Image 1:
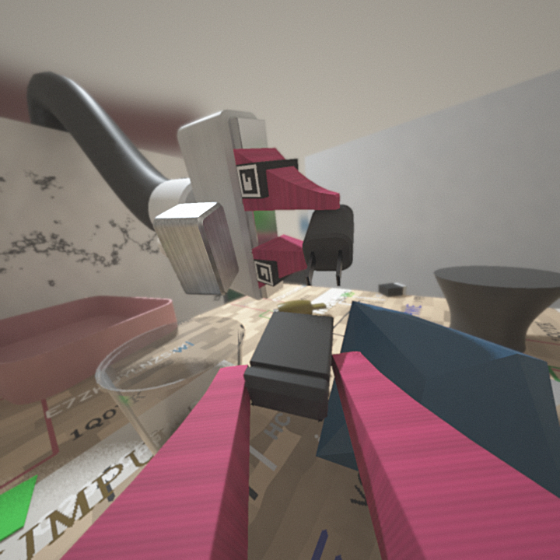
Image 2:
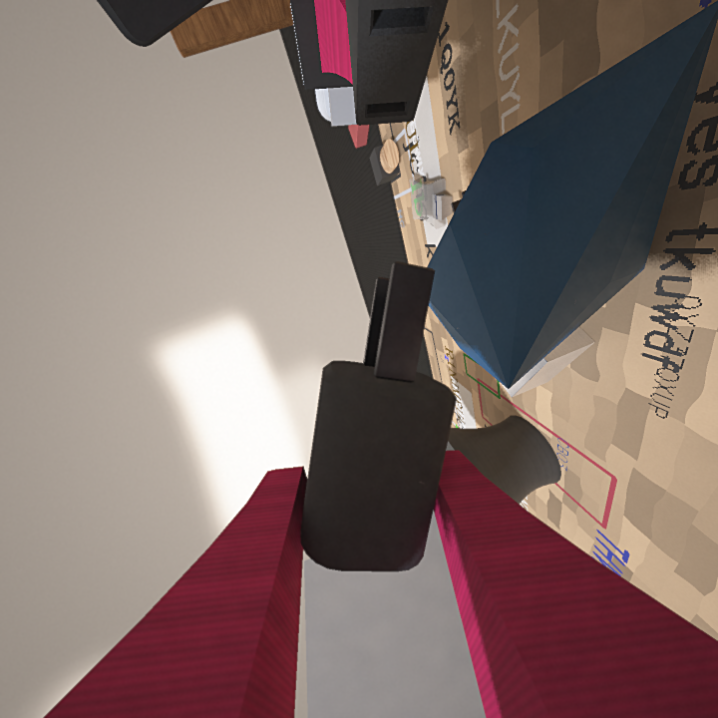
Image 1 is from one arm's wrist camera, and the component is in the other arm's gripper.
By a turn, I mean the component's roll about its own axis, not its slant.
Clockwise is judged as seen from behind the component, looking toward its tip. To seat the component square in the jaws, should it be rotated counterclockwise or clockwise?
counterclockwise
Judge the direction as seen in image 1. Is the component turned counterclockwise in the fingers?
yes
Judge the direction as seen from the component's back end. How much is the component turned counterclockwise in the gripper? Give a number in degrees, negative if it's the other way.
-5.4
